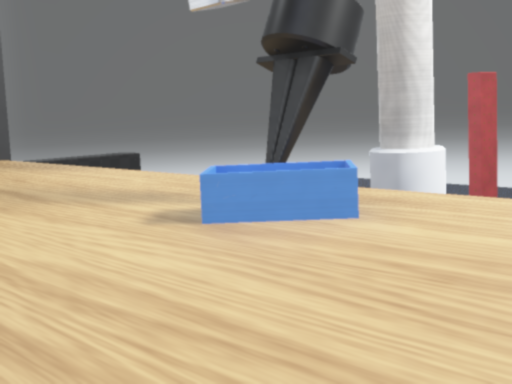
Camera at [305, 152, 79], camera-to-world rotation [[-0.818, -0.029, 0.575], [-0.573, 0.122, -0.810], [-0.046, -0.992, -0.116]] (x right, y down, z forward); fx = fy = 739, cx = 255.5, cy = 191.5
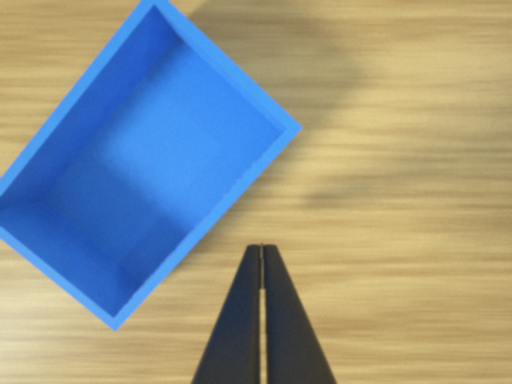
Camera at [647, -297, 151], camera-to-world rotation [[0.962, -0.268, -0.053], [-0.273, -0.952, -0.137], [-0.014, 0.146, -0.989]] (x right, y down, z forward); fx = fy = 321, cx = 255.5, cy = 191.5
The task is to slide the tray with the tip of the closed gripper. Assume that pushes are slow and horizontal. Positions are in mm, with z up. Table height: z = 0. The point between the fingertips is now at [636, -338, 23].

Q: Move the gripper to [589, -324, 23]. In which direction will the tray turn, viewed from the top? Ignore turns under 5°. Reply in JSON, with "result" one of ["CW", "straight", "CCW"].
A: {"result": "CW"}
